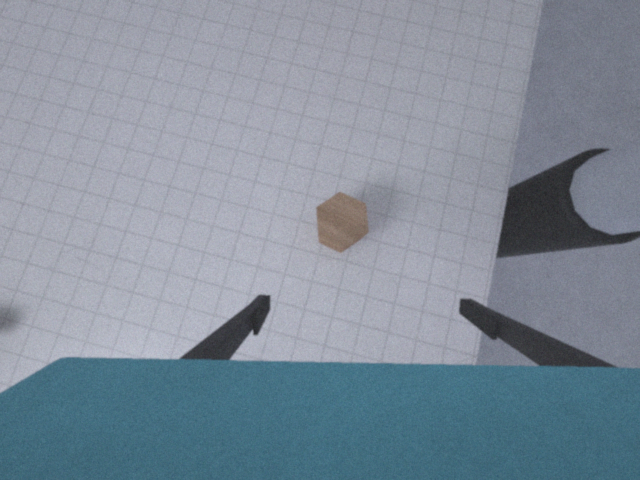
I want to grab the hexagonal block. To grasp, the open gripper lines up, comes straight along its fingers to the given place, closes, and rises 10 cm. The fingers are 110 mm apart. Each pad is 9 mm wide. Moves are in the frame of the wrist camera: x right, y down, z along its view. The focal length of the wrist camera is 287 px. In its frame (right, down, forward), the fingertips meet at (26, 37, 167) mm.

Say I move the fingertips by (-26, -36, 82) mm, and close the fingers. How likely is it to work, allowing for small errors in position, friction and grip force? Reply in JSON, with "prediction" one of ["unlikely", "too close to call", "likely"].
{"prediction": "too close to call"}

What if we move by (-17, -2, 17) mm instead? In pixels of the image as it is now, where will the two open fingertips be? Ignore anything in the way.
(249, 293) and (420, 296)

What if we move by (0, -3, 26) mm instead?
(277, 289) and (440, 292)

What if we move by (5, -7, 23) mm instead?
(284, 283) and (450, 286)
